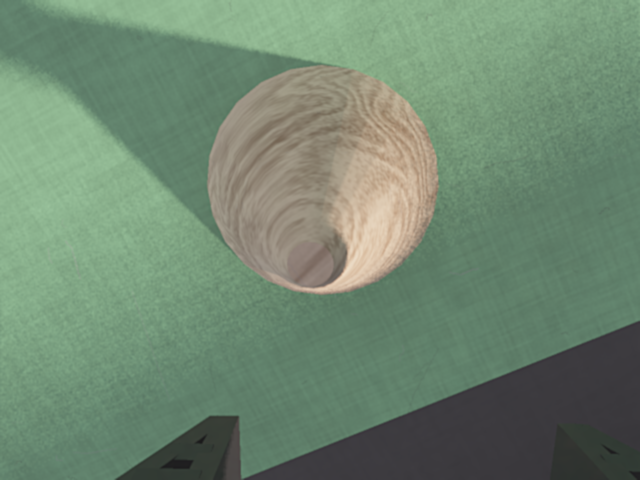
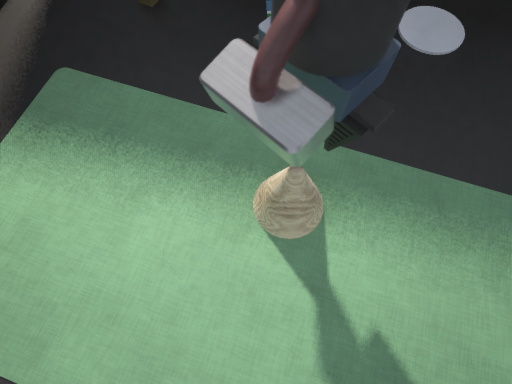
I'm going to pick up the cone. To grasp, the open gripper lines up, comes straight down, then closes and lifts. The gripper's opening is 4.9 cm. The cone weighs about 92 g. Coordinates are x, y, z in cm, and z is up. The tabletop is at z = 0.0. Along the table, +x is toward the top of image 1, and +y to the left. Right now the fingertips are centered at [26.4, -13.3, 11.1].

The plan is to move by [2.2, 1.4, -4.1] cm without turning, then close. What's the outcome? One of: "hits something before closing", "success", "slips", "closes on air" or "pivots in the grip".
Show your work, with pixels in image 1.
Open fingertips: [204, 254] and [428, 257]
Their height above the table: 7.0 cm
Way in: clear.
The fingers overlap it by 1.6 cm from their tips.
Width at the pads: 2.1 cm
Once gripped, the pads press on it about 20° from head-on.
Weight: about 92 g
Center of mass: [320, 200], 0.2 cm horizontally from the middle of where it's gripped
The pads can hold that.
Answer: success

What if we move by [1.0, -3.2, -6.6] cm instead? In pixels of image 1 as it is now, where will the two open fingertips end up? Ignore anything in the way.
[399, 272] and [585, 275]

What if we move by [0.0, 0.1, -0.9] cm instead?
[241, 428] and [524, 435]

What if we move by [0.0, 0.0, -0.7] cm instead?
[247, 434] and [535, 441]

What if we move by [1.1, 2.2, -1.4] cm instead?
[131, 355] and [404, 361]

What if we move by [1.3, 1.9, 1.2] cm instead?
[81, 428] and [447, 437]
